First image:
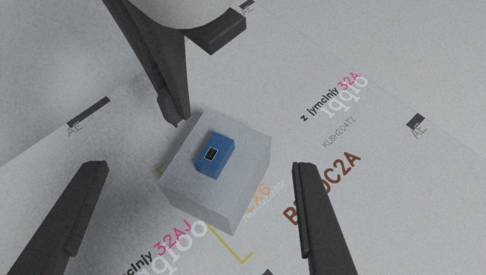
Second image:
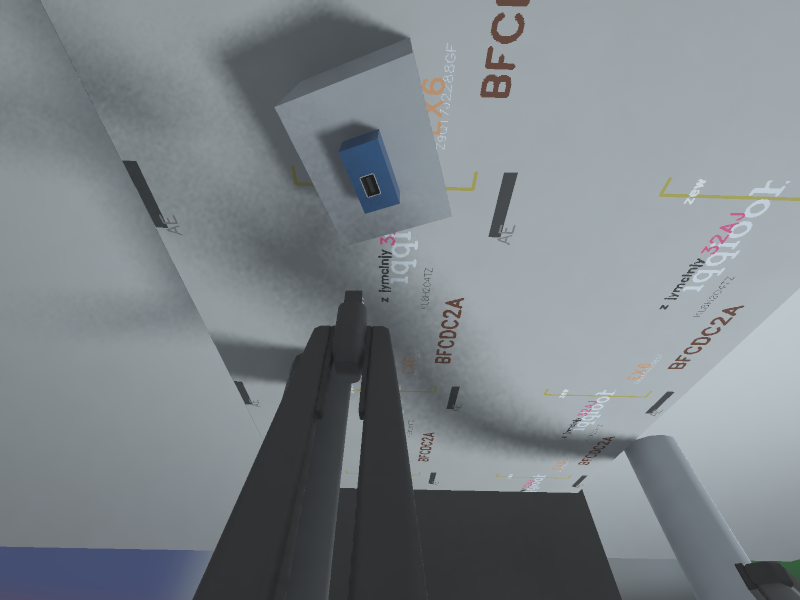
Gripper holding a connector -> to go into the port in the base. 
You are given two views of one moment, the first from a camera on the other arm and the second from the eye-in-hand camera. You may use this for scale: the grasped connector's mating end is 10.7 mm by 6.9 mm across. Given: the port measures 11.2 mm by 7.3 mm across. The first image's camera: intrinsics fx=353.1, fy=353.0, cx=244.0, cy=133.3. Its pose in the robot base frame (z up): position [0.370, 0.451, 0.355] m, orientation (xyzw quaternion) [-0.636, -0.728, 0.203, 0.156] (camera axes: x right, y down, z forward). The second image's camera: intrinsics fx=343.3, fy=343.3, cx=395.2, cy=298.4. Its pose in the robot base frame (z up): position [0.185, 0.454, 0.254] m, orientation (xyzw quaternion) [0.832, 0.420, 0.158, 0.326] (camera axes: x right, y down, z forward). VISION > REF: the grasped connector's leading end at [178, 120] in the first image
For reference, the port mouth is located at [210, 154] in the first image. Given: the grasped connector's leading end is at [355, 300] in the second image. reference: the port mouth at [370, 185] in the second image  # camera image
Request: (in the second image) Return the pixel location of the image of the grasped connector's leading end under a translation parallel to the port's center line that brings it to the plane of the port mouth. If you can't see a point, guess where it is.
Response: [367, 213]
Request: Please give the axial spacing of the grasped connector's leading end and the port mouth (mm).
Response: 72
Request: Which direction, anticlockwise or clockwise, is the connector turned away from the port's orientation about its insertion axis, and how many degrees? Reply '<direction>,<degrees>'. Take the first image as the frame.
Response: clockwise,18
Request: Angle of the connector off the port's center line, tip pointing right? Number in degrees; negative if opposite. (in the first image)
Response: -1
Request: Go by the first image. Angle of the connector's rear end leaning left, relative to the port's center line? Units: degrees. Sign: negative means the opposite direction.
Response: -1
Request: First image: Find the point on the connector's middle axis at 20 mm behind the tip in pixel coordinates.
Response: [173, 104]
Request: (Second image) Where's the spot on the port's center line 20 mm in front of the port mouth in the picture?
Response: [367, 203]
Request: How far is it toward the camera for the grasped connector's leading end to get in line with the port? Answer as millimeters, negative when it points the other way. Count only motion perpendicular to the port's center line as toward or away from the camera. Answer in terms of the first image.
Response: -5
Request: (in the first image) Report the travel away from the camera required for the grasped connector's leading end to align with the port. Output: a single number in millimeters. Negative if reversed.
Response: +5
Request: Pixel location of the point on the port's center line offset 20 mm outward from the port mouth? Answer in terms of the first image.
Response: [208, 143]
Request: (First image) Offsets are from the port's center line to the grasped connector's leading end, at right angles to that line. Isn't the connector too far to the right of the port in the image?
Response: No
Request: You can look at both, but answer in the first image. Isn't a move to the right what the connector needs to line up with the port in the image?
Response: Yes
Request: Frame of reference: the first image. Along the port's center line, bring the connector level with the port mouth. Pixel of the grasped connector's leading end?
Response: [194, 164]
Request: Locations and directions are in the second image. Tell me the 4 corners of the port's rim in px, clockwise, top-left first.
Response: [360, 178], [373, 173], [380, 193], [367, 197]
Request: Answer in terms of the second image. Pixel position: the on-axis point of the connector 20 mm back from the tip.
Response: [351, 337]
